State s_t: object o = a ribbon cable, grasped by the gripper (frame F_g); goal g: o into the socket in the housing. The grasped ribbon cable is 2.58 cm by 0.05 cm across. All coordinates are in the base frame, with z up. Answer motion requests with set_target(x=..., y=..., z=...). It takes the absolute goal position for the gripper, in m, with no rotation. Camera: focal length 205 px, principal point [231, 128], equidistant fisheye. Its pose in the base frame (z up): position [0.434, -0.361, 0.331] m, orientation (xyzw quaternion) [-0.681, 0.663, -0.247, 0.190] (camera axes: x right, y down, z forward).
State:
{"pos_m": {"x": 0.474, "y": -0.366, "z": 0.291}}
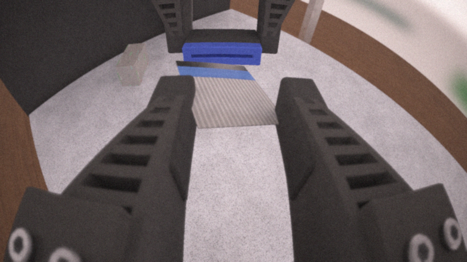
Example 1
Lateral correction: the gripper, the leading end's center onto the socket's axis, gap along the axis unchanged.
set_target(x=0.473, y=-0.369, z=0.286)

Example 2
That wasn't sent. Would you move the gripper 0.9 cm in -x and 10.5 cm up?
set_target(x=0.465, y=-0.366, z=0.396)
